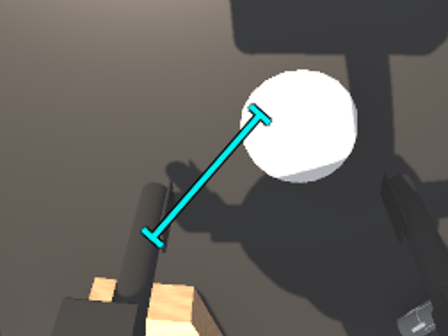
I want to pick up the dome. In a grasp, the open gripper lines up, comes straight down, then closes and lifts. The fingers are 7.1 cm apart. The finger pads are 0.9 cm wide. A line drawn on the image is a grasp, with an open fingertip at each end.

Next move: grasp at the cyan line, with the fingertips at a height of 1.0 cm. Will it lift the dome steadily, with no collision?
No.
